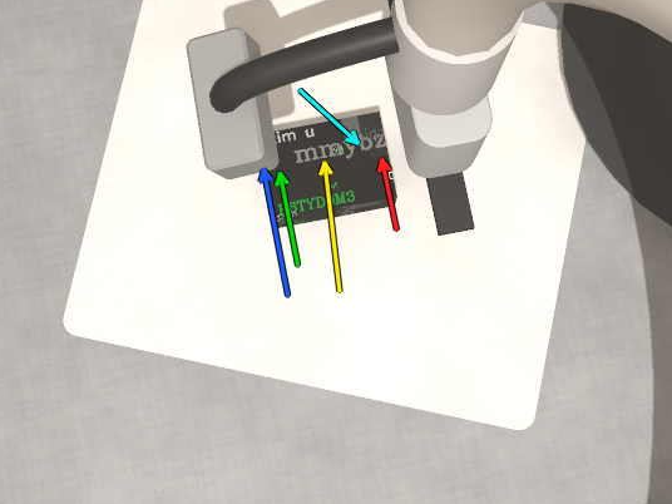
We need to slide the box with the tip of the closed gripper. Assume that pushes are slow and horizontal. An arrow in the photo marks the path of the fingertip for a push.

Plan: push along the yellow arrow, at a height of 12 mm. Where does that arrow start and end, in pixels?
From [339, 290] to [324, 163]

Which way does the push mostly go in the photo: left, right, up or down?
up

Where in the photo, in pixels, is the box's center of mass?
[325, 171]

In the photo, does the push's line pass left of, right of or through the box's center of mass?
Through it

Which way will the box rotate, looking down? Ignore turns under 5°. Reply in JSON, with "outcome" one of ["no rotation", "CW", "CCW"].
{"outcome": "no rotation"}
